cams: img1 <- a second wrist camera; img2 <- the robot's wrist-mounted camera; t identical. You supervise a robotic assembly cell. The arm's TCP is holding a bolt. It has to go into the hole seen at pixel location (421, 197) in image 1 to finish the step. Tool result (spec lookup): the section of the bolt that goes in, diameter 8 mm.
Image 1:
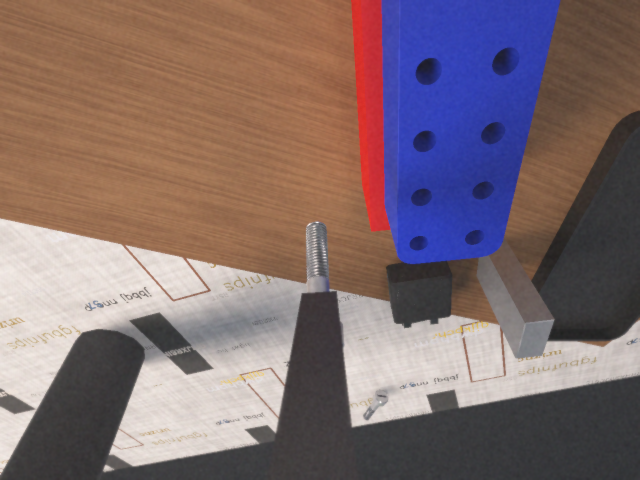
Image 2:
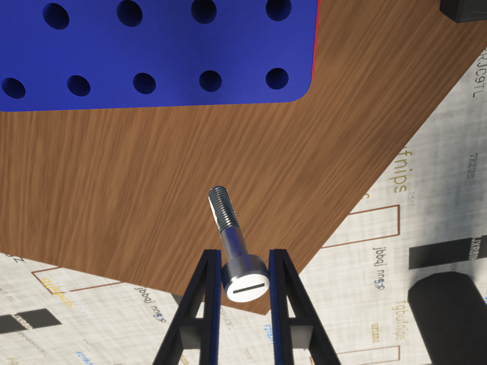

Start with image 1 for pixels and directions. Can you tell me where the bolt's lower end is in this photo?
(316, 227)

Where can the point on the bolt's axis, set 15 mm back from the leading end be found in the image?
(317, 260)

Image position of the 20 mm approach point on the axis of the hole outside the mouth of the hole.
(434, 228)

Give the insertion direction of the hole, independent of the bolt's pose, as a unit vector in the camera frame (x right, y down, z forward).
[-0.02, -0.64, 0.77]

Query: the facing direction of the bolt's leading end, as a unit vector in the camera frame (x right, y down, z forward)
[-0.03, -0.81, 0.58]

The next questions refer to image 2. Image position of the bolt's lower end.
(217, 192)

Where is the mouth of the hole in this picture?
(210, 81)

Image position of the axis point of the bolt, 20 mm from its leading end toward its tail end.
(228, 227)

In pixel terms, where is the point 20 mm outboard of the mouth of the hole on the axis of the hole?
(206, 107)

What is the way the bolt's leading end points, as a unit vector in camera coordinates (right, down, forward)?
[-0.26, -0.61, 0.75]

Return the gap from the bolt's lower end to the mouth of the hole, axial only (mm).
12.4

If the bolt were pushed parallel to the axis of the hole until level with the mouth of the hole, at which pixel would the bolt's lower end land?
(218, 174)

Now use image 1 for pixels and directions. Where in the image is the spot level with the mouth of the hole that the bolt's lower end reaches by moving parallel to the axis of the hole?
(315, 208)

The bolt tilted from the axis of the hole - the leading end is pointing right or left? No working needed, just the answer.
right

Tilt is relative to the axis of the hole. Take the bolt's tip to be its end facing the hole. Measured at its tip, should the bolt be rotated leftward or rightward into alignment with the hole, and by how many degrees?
Leftward, 3.0°

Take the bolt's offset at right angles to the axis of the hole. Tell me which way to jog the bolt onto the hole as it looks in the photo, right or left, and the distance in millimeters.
Right, 41.9 millimeters

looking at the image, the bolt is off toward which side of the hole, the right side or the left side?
the left side

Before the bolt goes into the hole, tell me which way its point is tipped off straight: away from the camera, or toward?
Toward

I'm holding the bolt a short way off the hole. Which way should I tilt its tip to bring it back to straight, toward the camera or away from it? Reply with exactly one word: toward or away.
away
